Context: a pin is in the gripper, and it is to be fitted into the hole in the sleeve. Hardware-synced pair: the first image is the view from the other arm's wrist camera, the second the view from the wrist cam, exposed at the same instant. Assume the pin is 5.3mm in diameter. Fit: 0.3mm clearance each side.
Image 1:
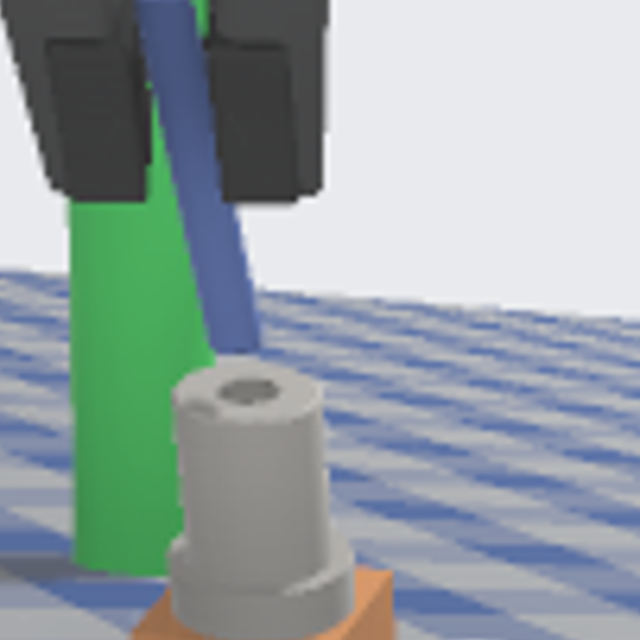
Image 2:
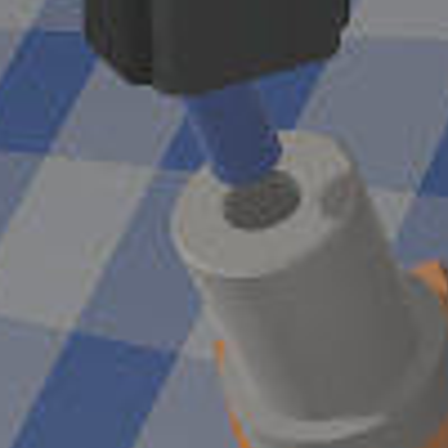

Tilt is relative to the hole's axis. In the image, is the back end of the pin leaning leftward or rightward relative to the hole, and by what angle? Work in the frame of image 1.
Leftward, 7°

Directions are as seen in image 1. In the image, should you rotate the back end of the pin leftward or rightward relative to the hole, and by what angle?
Rightward, 7°
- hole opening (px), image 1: (247, 390)
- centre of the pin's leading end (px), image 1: (237, 346)
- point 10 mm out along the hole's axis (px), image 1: (239, 291)
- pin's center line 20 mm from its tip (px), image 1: (193, 139)
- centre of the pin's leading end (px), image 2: (247, 159)
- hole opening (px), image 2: (263, 197)
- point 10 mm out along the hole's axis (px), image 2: (218, 100)
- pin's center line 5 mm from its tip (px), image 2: (228, 114)
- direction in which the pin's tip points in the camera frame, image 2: [0.27, 0.64, 0.72]
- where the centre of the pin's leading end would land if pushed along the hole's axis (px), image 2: (266, 202)
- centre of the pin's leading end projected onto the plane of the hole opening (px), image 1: (241, 390)
